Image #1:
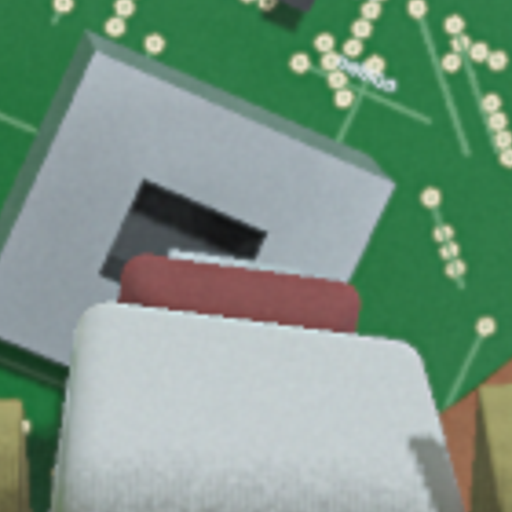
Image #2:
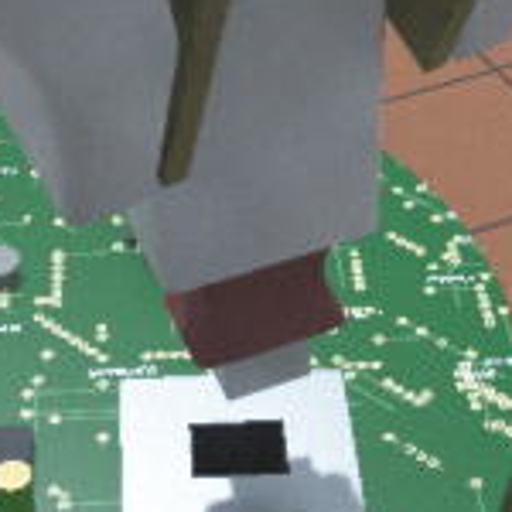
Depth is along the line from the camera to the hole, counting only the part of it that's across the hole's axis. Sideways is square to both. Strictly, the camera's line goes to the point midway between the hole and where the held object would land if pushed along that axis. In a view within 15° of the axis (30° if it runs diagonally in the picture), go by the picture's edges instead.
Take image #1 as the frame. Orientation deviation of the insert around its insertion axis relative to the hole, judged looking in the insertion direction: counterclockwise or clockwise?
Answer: counterclockwise
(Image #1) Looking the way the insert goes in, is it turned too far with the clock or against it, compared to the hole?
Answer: Against it
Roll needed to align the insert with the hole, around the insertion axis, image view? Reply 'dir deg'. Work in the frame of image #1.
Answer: cw 17
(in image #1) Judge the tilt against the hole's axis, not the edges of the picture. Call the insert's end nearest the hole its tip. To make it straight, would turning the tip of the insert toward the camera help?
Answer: No
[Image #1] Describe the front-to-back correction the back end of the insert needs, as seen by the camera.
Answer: Leaning toward the camera
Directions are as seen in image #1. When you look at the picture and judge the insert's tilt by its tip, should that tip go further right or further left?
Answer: The tip should go further left.
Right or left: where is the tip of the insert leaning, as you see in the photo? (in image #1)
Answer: right
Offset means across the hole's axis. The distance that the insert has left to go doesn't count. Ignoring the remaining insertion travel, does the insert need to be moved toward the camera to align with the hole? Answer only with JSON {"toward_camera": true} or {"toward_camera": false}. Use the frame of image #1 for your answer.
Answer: {"toward_camera": true}
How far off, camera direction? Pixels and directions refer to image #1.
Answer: 1.1 mm too far from the camera.
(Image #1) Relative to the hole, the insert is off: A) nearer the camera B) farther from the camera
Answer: B
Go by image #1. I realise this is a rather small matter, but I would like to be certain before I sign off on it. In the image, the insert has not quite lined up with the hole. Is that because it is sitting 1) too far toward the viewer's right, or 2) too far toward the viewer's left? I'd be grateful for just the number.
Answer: 1
